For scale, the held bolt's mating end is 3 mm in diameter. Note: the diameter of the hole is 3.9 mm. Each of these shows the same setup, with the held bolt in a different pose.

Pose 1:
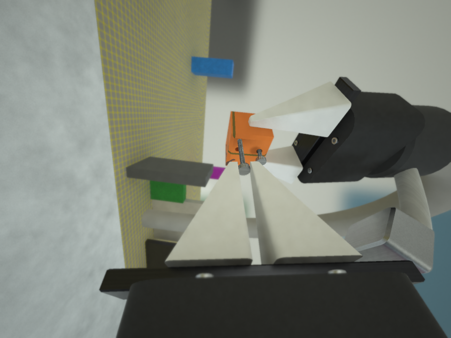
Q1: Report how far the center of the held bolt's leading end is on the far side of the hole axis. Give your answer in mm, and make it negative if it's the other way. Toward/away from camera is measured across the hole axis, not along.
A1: -9
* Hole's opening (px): (237, 149)
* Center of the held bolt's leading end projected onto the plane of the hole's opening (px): (239, 139)
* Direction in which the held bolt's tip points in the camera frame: [-0.03, -0.73, 0.68]
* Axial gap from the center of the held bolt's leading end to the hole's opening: 0 mm

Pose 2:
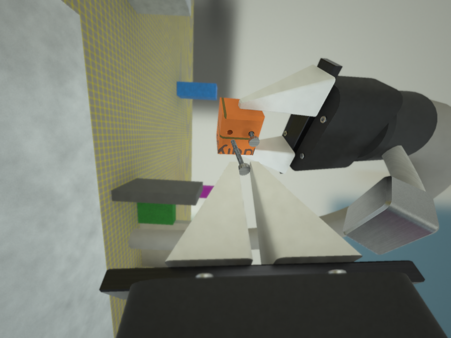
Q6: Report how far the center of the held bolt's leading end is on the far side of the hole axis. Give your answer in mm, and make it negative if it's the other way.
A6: 1
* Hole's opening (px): (229, 132)
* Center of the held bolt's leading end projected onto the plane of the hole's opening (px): (231, 133)
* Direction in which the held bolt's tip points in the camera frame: [-0.20, -0.71, 0.67]
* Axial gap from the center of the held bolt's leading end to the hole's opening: 9 mm
